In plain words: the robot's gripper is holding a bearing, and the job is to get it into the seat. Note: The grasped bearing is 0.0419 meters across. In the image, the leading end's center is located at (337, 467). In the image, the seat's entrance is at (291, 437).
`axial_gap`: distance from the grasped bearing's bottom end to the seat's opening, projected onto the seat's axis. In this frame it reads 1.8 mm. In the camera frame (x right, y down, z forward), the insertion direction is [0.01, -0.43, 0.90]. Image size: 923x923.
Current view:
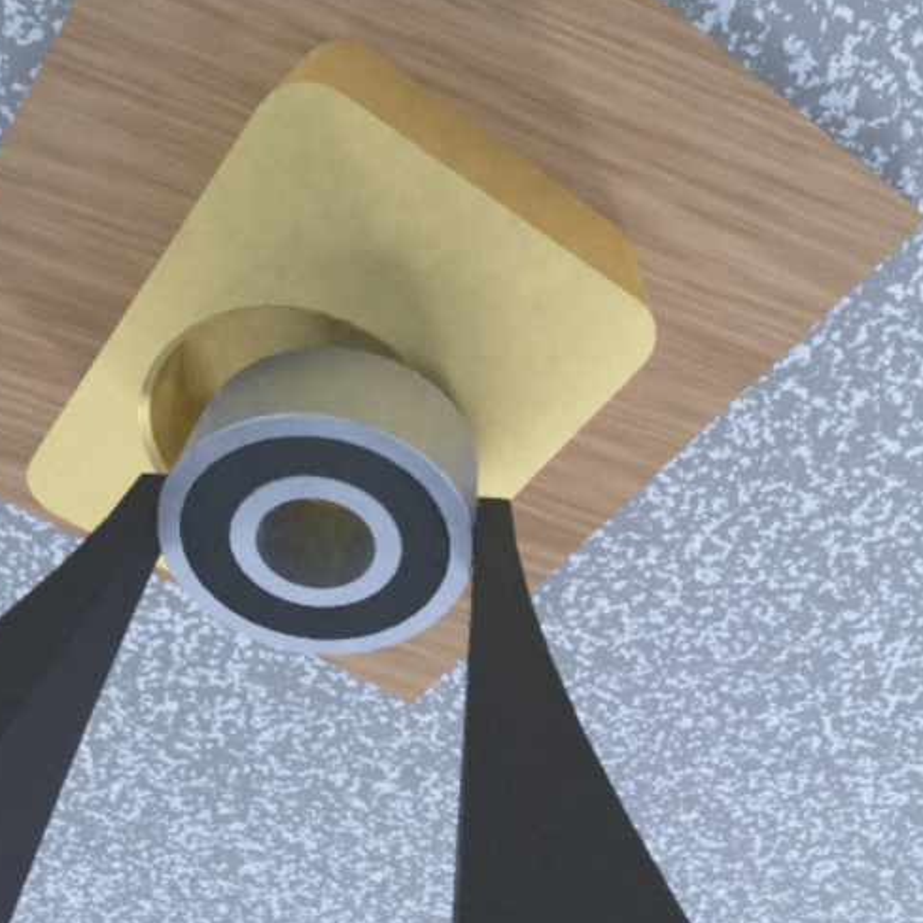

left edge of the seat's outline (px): (148, 396)
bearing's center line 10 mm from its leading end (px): (323, 515)
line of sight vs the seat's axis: 40°
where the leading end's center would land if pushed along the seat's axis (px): (339, 459)
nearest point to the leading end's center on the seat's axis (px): (288, 445)
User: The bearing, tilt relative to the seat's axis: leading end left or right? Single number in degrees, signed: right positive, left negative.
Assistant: 0
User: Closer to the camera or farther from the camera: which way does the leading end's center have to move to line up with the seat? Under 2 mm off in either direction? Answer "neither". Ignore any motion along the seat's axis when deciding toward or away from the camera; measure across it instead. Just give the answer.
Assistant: neither
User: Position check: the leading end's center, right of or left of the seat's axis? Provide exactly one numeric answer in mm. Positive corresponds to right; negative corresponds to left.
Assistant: 8
